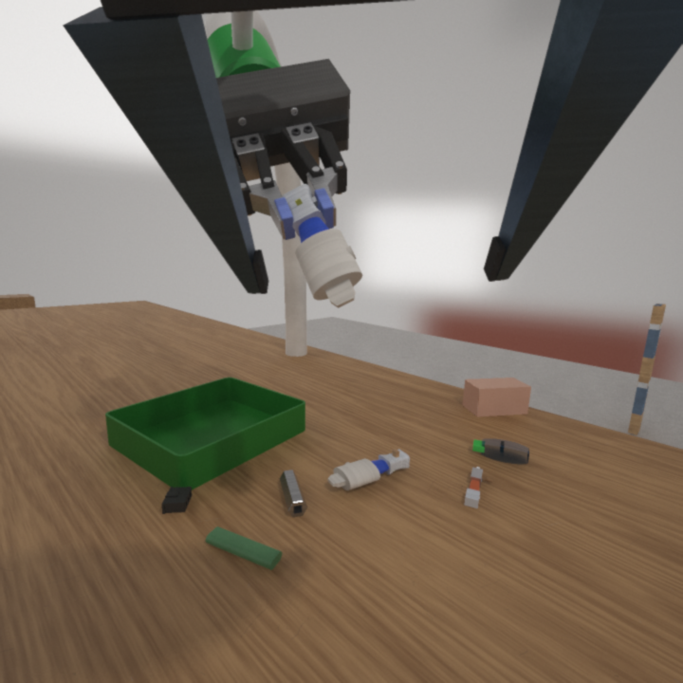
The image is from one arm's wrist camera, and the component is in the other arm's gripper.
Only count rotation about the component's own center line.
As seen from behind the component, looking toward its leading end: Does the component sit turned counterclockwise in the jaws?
No

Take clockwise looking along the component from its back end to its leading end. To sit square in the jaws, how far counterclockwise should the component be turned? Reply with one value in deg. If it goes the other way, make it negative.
17.6

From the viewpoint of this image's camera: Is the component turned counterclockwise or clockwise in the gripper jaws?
Counterclockwise
